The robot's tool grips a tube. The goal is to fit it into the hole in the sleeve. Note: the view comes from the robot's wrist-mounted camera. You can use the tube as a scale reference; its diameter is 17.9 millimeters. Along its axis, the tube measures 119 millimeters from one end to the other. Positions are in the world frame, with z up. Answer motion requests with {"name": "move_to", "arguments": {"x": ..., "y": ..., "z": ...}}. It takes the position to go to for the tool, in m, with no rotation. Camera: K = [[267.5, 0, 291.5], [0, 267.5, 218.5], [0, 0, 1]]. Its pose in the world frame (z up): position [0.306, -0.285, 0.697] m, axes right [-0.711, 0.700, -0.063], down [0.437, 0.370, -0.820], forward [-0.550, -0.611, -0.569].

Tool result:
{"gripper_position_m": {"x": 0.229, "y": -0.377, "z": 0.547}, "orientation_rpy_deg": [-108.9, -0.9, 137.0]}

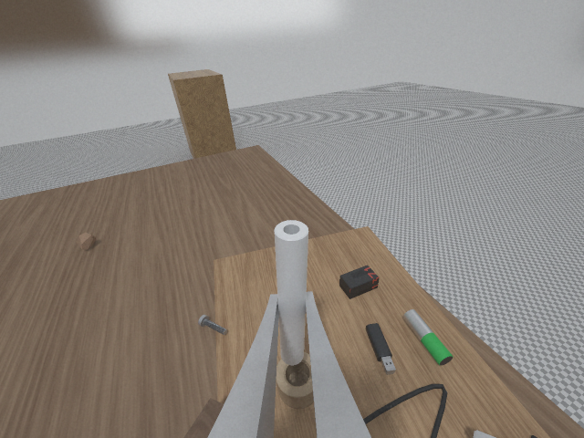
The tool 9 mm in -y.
{"name": "move_to", "arguments": {"x": 0.229, "y": -0.386, "z": 0.547}}
